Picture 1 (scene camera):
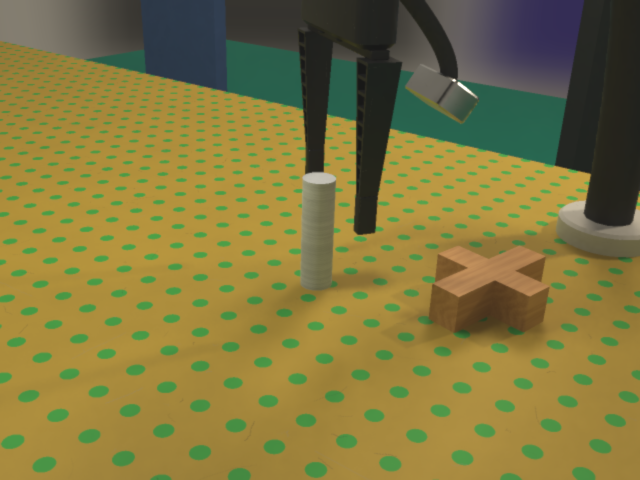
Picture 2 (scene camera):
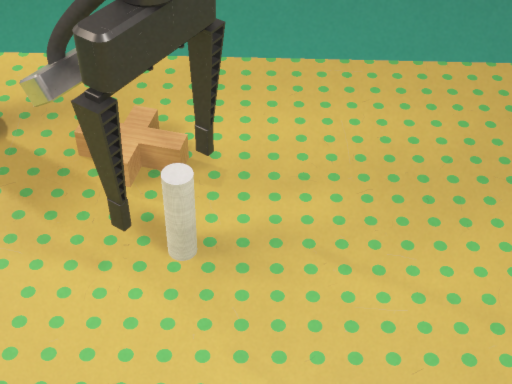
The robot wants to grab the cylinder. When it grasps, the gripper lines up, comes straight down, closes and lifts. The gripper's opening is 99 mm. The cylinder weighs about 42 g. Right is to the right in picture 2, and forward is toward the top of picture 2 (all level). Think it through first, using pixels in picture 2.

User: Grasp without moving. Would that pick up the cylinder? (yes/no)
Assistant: Open fingertips: (125, 221) and (201, 153)
Their height above the table: 68 mm
Way in: clear.
The fingers overlap it by 23 mm from their tips.
They meet a corner or a slope.
That's too steep for friction to hold.
Answer: no
